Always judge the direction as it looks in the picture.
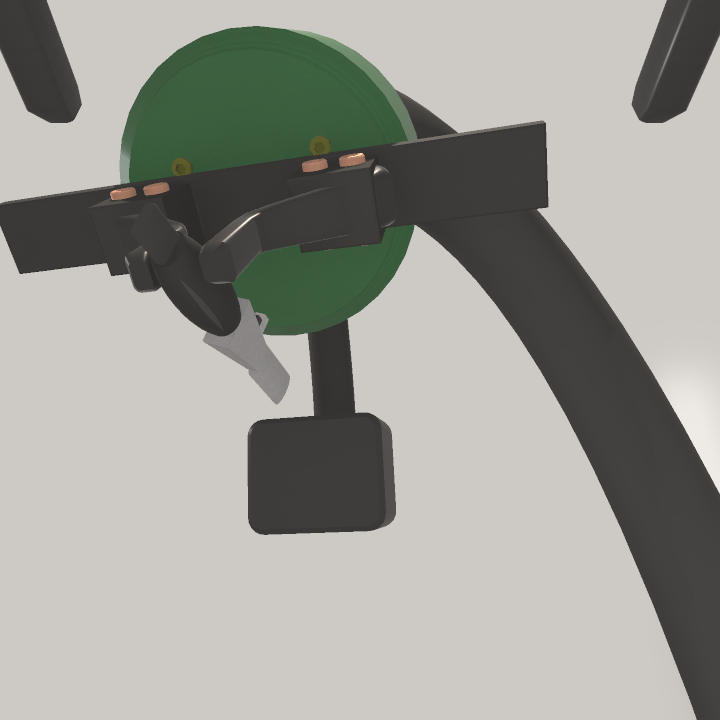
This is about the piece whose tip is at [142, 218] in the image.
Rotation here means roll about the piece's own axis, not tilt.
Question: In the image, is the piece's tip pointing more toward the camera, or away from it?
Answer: Toward
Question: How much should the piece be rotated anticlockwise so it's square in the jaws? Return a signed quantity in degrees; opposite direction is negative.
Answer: 19.4
